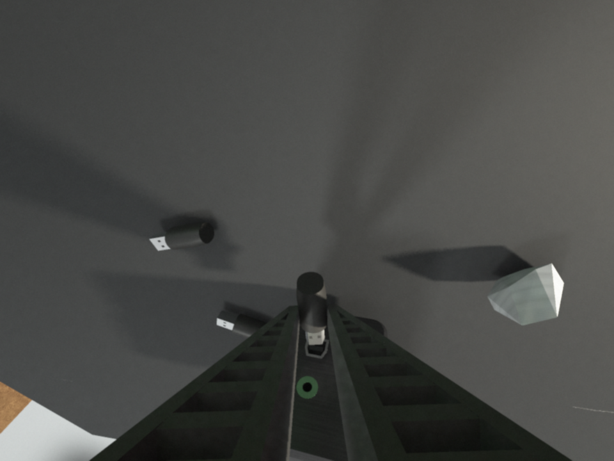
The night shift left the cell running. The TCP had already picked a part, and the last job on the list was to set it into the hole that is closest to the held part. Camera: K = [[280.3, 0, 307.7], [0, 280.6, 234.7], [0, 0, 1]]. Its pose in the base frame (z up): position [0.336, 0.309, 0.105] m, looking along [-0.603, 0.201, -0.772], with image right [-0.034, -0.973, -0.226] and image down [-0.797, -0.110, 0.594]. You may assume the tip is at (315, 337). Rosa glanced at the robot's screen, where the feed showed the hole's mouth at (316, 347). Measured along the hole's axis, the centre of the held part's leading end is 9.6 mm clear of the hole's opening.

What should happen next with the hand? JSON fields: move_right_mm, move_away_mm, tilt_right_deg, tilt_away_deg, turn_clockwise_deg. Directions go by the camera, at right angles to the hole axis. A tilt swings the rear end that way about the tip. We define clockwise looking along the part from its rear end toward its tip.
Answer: {"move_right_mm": 0.3, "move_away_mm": 1.0, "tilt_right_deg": 2, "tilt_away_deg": -1, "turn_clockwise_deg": 14}

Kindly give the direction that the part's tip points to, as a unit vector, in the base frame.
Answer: [-1.00, -0.04, 0.00]

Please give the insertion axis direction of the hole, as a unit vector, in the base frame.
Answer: [-1.00, 0.00, 0.00]

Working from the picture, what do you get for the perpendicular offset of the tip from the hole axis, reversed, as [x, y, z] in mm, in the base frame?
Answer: [0.0, 0.0, -1.1]

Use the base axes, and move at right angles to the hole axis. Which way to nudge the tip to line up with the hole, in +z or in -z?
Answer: -z

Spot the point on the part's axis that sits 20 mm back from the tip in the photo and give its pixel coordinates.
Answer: (312, 307)

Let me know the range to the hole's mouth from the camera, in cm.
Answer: 14.0 cm

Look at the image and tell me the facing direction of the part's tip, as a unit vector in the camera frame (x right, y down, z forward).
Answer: [0.07, 0.80, 0.59]

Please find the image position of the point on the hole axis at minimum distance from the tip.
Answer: (315, 335)

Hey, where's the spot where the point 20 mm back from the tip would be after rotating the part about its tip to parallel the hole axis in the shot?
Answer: (314, 308)

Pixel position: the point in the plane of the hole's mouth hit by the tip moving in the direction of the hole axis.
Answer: (315, 349)
